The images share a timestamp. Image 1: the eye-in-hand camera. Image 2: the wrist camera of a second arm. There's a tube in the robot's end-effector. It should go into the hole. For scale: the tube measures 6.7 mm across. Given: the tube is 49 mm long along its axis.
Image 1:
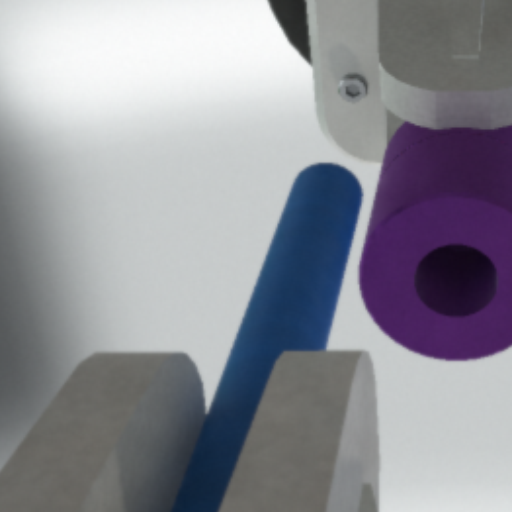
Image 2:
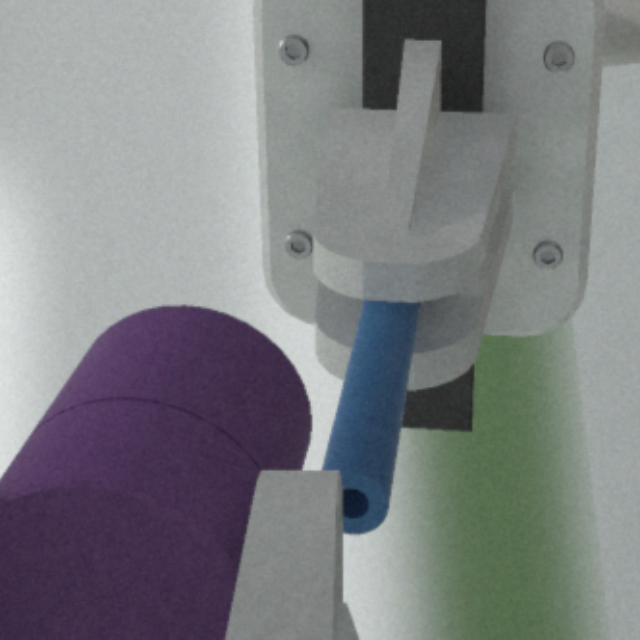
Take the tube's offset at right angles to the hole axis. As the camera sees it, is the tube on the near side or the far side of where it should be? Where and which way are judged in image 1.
the near side

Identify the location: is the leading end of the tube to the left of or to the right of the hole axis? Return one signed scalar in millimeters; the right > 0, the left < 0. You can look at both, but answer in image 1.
-13.9

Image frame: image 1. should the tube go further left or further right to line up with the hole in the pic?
further right

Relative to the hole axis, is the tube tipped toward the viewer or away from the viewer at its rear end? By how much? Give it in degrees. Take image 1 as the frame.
0°

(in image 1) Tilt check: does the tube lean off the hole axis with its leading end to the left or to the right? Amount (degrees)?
0°
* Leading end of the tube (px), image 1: (327, 194)
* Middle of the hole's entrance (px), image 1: (456, 281)
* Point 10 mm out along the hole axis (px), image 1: (451, 338)
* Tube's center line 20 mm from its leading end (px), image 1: (290, 314)
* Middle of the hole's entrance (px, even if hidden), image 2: (193, 411)
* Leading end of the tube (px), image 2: (351, 503)
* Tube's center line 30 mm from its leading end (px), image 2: (384, 340)
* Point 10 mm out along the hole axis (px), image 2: (221, 351)
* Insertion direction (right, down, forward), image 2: [-0.10, 0.35, -0.93]
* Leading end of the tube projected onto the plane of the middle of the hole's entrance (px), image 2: (344, 538)
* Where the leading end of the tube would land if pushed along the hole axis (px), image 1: (334, 171)
